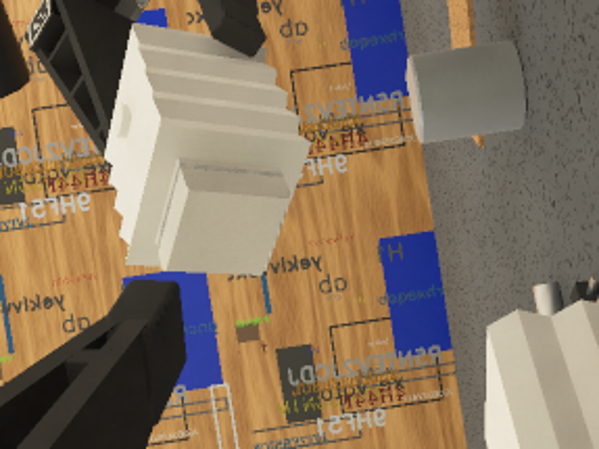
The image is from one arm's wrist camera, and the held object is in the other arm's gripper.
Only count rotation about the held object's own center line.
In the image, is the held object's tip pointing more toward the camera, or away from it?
Toward
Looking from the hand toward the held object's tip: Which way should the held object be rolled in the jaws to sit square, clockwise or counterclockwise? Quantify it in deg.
19° counterclockwise
